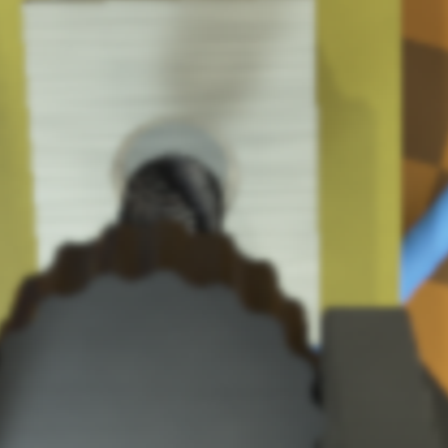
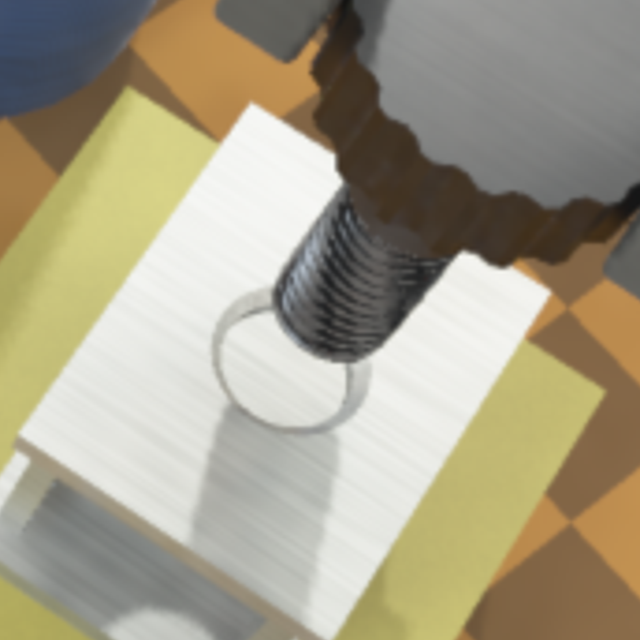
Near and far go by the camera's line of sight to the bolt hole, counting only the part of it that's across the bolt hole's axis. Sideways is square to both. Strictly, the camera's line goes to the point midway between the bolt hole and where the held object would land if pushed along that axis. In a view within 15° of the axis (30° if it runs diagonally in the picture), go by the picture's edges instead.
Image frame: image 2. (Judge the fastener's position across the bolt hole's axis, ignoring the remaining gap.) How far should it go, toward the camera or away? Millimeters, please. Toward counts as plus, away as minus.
+1 mm
